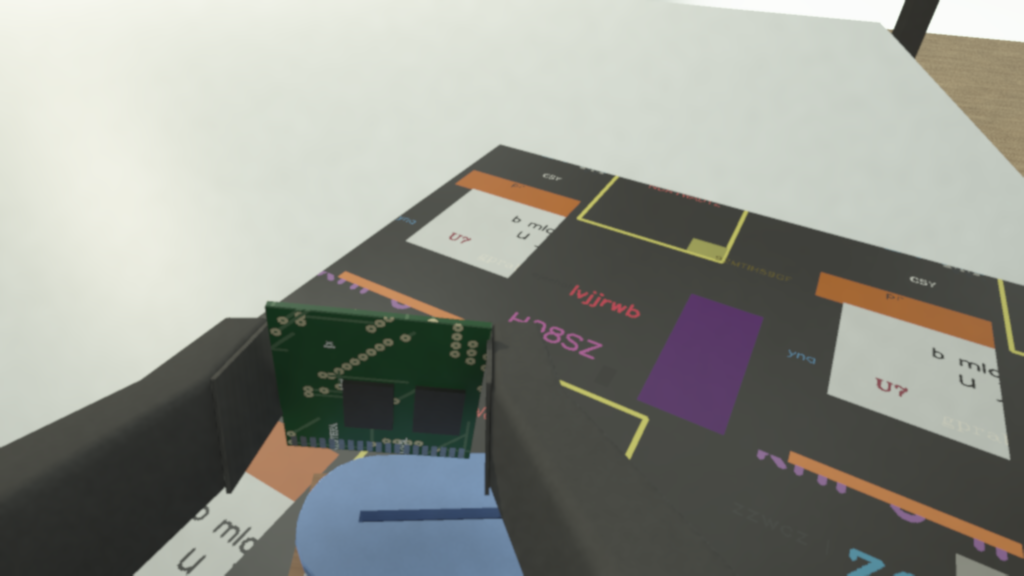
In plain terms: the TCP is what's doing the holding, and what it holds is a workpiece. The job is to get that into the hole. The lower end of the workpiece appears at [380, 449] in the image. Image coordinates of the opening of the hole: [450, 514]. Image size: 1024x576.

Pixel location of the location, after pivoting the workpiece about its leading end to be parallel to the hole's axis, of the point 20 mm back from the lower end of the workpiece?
[370, 387]

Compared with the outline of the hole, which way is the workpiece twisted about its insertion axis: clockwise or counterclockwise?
It's twisted clockwise.

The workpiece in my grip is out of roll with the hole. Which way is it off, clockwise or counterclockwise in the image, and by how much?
Clockwise, by 2°.

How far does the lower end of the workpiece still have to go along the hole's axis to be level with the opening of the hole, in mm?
14.0 mm

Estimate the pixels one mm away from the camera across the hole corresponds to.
4.0

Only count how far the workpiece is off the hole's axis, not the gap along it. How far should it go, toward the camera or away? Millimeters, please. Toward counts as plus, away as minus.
+9.9 mm

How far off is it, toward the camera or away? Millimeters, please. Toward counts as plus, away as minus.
-9.9 mm

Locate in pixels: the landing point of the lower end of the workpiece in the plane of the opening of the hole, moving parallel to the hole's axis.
[385, 487]

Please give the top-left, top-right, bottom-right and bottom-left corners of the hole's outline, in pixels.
[360, 510], [539, 506], [540, 517], [358, 522]

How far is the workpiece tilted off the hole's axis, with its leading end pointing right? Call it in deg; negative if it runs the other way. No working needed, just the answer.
-6

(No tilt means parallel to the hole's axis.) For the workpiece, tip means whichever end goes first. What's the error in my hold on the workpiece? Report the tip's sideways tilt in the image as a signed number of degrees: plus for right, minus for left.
-6°

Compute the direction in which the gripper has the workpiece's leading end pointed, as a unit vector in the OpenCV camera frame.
[-0.14, 0.76, 0.64]

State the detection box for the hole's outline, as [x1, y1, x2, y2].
[358, 506, 540, 522]

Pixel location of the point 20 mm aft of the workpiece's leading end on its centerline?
[380, 392]

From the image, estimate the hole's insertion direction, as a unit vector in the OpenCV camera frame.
[-0.03, 0.79, 0.61]

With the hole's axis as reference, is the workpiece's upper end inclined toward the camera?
yes

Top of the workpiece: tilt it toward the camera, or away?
Away
